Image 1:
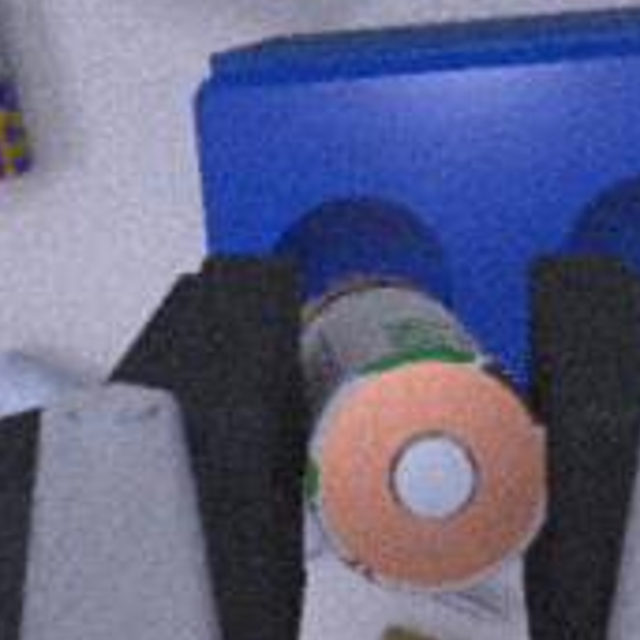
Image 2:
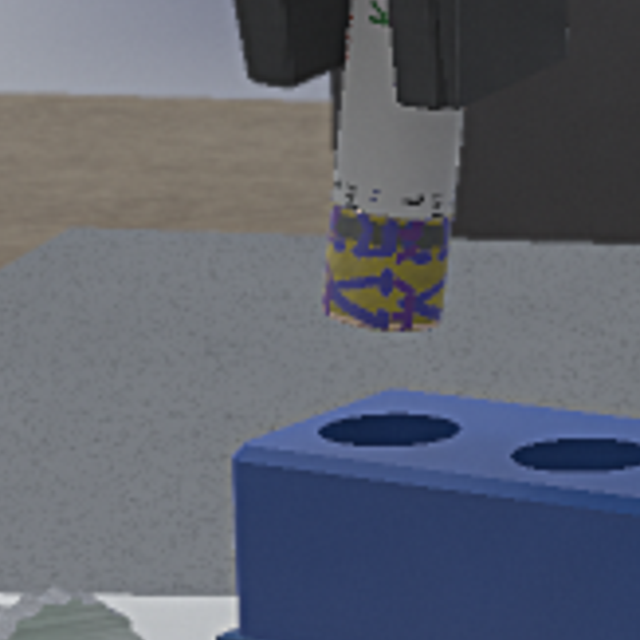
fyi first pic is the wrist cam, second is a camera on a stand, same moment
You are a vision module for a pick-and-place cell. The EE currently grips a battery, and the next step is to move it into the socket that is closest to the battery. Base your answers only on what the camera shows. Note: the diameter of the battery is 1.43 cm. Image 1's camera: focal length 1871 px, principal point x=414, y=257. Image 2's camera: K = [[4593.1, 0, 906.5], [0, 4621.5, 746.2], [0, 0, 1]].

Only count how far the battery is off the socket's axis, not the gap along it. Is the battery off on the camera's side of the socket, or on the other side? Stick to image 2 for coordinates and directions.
the camera's side
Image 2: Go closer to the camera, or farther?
Farther.
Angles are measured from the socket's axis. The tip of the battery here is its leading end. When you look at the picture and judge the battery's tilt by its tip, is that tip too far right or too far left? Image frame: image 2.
The tip is too far left.
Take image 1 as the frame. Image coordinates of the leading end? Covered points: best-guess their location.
x=372, y=357
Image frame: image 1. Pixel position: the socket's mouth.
x=358, y=289
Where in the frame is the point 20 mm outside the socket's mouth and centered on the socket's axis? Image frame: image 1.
x=345, y=329
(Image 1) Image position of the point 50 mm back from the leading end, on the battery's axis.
x=431, y=473
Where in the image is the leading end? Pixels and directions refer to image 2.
x=381, y=318
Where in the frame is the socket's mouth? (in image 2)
x=389, y=430
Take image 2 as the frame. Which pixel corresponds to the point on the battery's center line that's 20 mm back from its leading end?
x=398, y=151
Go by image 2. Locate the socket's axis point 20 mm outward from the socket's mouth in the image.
x=384, y=265
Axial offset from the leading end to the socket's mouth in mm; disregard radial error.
14.5 mm
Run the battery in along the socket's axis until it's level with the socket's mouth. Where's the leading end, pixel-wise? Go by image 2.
x=385, y=437
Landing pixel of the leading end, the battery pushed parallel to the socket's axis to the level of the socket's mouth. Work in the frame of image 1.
x=380, y=326
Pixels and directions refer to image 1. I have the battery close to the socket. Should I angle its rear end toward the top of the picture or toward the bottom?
Bottom
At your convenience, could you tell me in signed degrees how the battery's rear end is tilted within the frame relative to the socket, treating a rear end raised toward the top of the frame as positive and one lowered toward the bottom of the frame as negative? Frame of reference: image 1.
+4°
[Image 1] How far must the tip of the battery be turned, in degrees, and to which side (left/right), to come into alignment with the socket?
7 degrees, right
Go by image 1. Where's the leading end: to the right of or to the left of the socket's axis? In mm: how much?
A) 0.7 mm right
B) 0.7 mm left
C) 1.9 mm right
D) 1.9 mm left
C
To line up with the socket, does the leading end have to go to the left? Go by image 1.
Yes
